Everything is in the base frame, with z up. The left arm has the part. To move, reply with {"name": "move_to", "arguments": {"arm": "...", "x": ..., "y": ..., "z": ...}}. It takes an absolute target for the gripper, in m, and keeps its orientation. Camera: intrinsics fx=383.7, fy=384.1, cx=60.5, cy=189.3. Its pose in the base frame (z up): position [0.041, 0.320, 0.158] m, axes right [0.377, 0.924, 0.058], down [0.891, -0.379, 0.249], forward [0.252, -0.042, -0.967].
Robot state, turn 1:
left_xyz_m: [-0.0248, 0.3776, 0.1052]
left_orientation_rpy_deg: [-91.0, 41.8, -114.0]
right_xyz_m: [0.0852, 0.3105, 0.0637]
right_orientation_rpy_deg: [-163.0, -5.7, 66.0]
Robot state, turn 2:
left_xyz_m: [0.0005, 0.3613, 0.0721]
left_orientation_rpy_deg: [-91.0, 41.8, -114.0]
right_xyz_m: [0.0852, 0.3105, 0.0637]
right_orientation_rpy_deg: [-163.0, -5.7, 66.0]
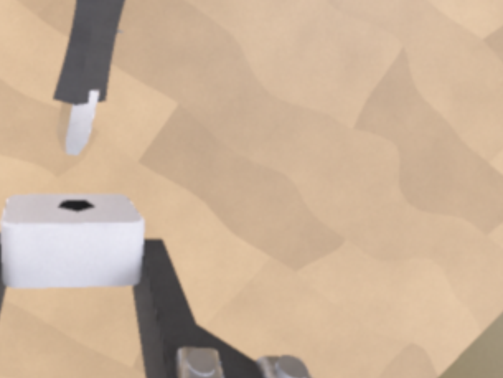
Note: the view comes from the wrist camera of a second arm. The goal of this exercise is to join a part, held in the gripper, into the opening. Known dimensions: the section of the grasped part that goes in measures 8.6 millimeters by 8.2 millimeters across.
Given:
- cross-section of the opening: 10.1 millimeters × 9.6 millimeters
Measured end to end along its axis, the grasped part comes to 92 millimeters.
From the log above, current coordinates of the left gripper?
[0.0005, 0.3613, 0.0721]
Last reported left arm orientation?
[-91.0, 41.8, -114.0]
